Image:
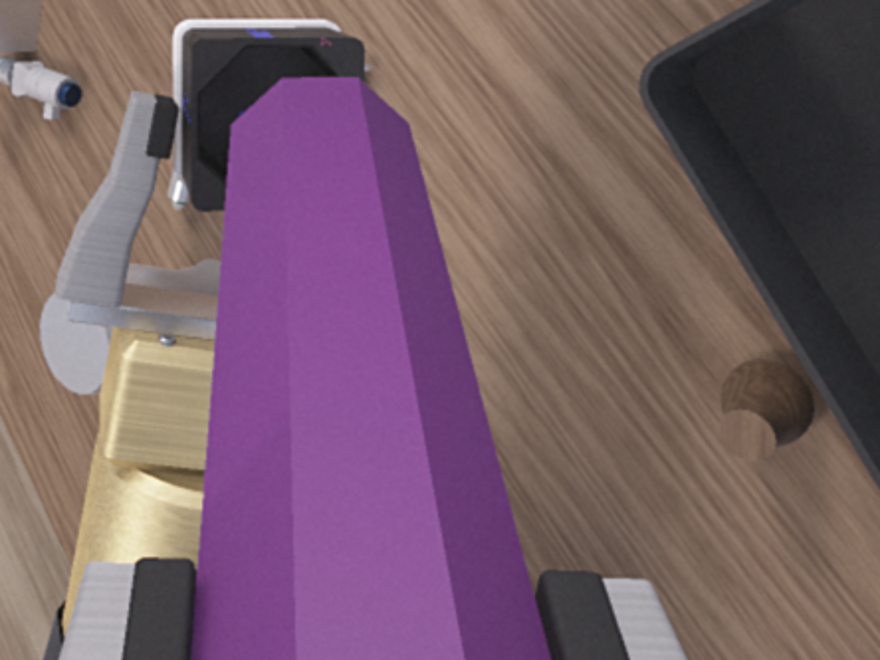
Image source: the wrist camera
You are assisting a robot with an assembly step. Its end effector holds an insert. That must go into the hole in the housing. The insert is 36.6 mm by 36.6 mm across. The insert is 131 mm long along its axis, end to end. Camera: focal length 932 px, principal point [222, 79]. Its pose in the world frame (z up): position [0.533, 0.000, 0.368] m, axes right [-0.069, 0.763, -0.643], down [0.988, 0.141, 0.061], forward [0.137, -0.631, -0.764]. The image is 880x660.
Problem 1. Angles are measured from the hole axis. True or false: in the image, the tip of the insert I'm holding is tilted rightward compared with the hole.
True
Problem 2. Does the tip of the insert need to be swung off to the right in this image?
No.
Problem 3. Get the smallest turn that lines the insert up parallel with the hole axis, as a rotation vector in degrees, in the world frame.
[-8, -13, 14]
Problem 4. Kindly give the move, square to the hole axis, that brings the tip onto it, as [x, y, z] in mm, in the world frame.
[1.0, -1.5, 1.6]
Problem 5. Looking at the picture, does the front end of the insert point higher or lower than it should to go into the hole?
higher
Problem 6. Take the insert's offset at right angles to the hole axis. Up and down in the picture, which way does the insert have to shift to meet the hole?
Down
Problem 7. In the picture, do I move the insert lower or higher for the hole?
Move it lower in the picture.
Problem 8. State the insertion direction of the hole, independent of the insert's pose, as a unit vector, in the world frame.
[0.00, -0.74, -0.68]
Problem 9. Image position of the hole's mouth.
[278, 124]
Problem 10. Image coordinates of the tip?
[319, 152]
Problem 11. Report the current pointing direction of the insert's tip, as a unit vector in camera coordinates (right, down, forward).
[0.05, -0.46, 0.89]
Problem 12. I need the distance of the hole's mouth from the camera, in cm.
23.2 cm
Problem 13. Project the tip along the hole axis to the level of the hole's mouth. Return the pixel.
[287, 121]
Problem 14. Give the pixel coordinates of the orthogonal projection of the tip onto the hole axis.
[308, 156]
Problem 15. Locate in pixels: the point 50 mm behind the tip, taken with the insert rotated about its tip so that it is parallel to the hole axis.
[391, 221]
